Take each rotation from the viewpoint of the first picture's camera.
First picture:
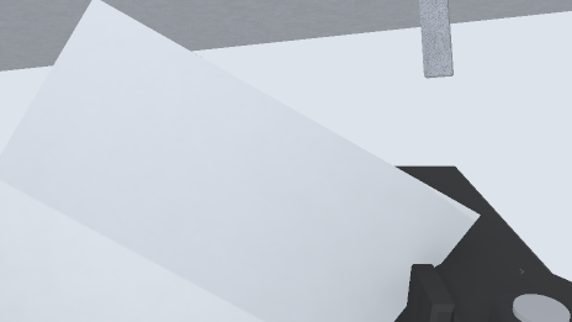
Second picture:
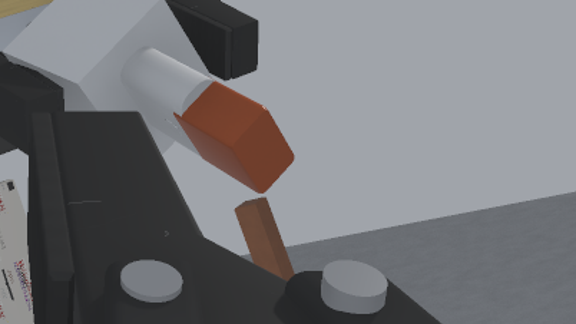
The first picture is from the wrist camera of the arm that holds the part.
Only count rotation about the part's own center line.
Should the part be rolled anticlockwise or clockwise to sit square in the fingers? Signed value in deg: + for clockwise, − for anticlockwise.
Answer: -30.6

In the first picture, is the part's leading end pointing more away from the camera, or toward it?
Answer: Away
